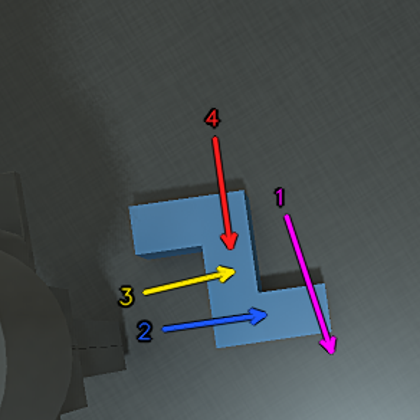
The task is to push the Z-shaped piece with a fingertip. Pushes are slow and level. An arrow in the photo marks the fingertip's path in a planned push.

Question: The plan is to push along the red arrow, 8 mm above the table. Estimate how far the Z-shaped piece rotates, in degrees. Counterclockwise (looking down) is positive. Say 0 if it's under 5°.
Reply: 0
